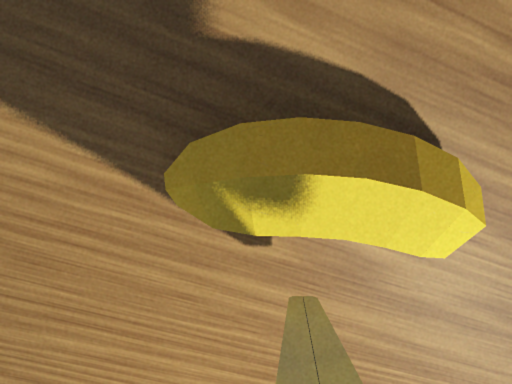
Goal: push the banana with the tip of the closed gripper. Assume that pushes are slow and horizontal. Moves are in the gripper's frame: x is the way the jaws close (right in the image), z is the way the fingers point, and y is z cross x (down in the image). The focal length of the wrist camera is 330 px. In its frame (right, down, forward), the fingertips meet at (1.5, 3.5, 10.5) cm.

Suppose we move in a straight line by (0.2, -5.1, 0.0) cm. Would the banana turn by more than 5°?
Yes
